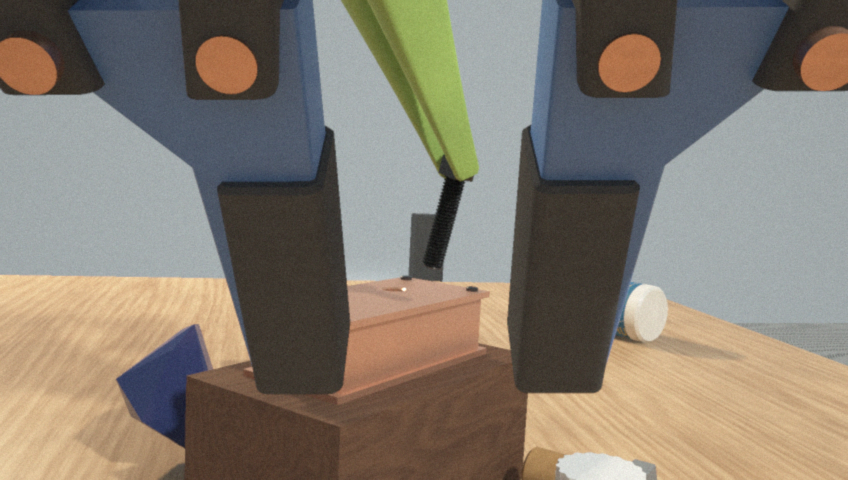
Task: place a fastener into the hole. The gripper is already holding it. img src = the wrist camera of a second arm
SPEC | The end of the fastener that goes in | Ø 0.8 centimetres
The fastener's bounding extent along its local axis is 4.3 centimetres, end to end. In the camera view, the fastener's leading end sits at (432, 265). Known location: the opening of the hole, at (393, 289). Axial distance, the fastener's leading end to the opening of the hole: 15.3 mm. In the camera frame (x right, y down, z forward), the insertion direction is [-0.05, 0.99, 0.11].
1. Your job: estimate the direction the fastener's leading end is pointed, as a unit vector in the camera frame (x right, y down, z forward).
[-0.24, 0.92, 0.30]

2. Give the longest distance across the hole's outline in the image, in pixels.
23 px

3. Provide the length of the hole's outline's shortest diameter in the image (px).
4 px

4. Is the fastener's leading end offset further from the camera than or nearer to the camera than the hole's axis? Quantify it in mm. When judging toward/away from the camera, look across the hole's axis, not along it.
Can't tell exactly from this view: somewhere between 38 mm nearer and 27 mm nearer. I'd look again from closer, or from another side.

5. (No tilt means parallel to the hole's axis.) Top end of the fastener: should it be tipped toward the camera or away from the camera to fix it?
away

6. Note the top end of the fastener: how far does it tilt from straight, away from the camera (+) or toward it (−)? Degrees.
-11.5°

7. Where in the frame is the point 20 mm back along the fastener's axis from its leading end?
(445, 215)

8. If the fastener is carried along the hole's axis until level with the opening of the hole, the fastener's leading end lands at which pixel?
(430, 306)

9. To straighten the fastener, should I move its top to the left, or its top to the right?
Top to the left

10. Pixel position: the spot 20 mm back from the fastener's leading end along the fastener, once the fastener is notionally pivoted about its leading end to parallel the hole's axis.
(435, 211)

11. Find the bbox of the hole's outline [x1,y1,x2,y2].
[382, 287, 404, 291]

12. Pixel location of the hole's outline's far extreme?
(394, 287)
